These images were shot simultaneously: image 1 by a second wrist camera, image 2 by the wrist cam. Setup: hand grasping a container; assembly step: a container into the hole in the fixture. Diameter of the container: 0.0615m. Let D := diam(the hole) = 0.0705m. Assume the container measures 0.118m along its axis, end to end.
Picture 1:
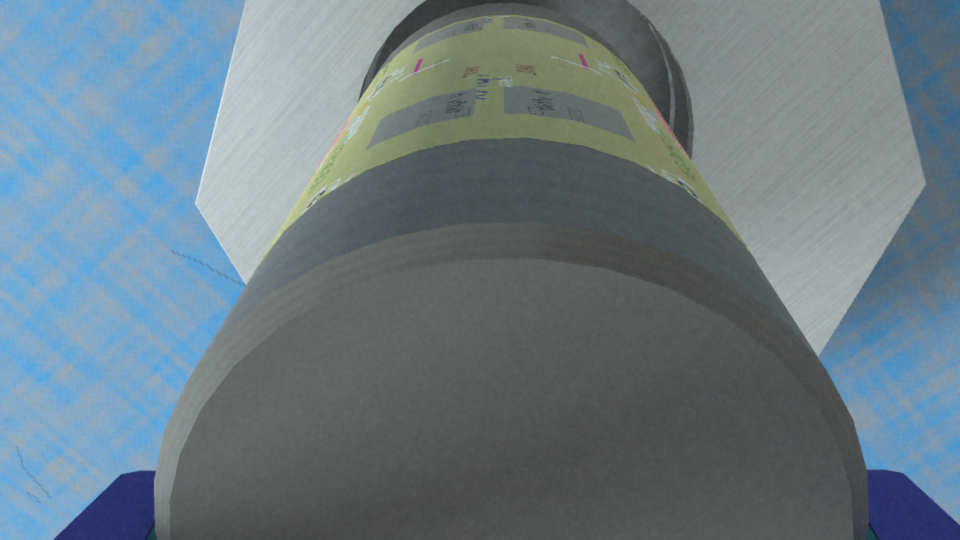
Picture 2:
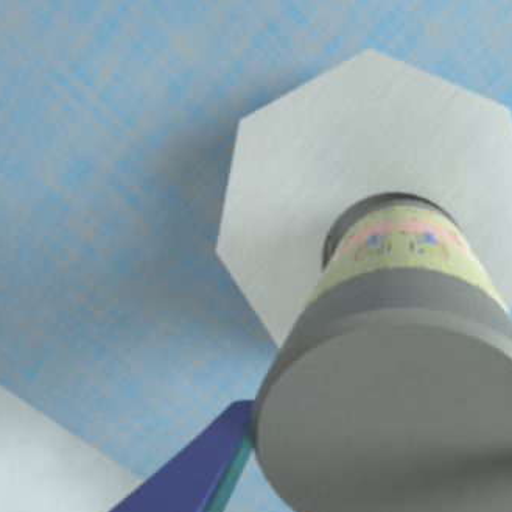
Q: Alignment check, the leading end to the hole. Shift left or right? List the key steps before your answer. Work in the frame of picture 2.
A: Leading end at (403, 265), hole at (394, 268)
Gap along the axis ≈ 0.2 mm
Pushed straight in, it lands at (403, 265)
Its miss has a component of 8.1 px right
Scale that way ≈ 2.1 px/mm
Offset = 8.1 / 2.1 = 3.9 mm
So: Left
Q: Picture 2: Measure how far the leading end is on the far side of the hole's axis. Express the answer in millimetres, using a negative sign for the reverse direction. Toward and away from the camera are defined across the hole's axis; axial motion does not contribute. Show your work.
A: Picture 2: leading end at (403, 265), hole at (394, 268)
Picture 1: leading end at (504, 154), hole at (523, 146)
Let g be the gap along the axis, d the offset away from picture 2's camera, and s the offset to the right in picture 2
s ≈ 3.9 mm
In picture 2 it looks -1.6 mm out along the axis: 0.32 g + 0.95 d - 0.03 s = -1.6
In picture 1 it looks 1.2 mm out along the axis: 0.29 g - 0.95 d - 0.12 s = 1.2
Solving: g = 0.3 mm, d = -1.7 mm
So: -1.7
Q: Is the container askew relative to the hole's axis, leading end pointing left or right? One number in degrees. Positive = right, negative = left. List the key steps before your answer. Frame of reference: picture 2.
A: Leading end at (403, 265)
50 mm back along its center line: (403, 309)
If it were straight, that would be at (402, 309)
The difference has a component of 0.5 px right
At about 2.81 px/mm, that's 0.5 / 2.81 = 0.2 mm
Its back end leans asin(0.2 / 50) = 0° that way
So: 0
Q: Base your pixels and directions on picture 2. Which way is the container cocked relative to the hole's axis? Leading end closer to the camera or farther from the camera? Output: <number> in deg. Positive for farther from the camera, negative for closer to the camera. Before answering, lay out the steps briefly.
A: If it were straight, the container would be seen about 18° from end-on
It's seen about 18° from end-on
Its back end leans 18 - 18 = 0°
So: 0
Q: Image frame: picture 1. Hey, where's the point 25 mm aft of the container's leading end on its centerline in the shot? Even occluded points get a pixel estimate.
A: (504, 194)
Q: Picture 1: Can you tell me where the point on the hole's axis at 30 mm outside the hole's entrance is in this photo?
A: (527, 195)
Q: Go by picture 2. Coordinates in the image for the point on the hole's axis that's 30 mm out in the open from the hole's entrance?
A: (393, 292)
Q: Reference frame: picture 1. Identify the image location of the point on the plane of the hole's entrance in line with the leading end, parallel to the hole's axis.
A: (504, 153)
